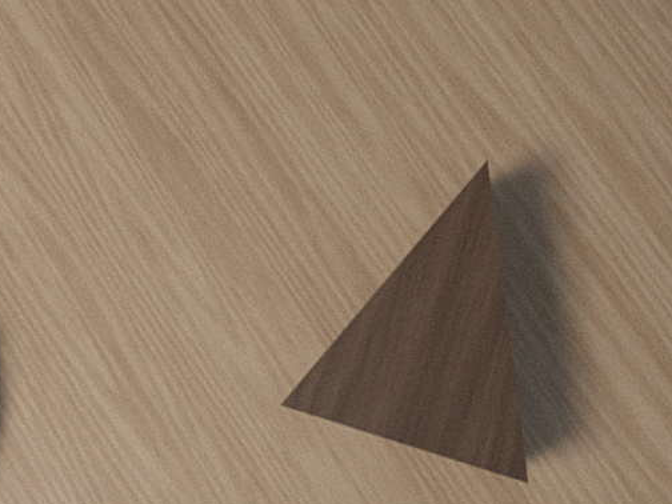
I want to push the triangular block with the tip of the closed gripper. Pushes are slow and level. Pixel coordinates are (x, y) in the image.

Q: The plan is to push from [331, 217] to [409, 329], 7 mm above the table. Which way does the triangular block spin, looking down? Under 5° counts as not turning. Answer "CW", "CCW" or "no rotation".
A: no rotation
